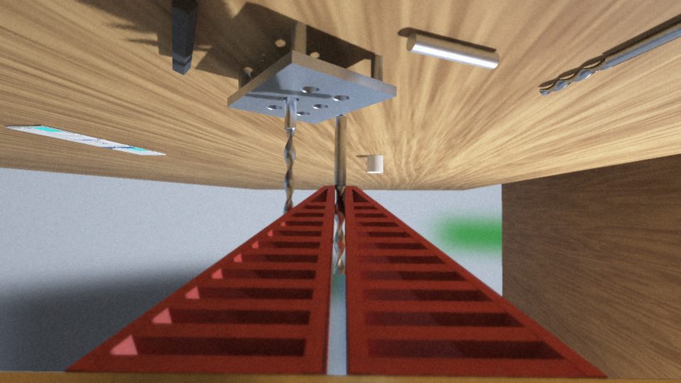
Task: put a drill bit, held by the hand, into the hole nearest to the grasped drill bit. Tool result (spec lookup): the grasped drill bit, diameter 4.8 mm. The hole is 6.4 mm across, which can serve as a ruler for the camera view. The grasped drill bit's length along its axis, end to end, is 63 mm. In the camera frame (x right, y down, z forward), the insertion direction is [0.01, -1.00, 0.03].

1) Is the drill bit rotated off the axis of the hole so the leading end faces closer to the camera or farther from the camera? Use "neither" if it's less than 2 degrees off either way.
neither
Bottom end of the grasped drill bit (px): (340, 115)
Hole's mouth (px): (341, 98)
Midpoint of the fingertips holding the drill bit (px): (339, 196)
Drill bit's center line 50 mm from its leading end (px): (339, 241)
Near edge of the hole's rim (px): (341, 95)
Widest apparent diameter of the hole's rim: 16 px
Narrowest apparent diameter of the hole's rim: 5 px
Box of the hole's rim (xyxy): [333, 95, 349, 100]
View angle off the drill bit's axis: 75 degrees
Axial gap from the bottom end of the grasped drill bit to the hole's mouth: 7.2 mm
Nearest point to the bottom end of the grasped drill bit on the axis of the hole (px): (340, 115)
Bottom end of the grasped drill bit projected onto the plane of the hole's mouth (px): (341, 98)
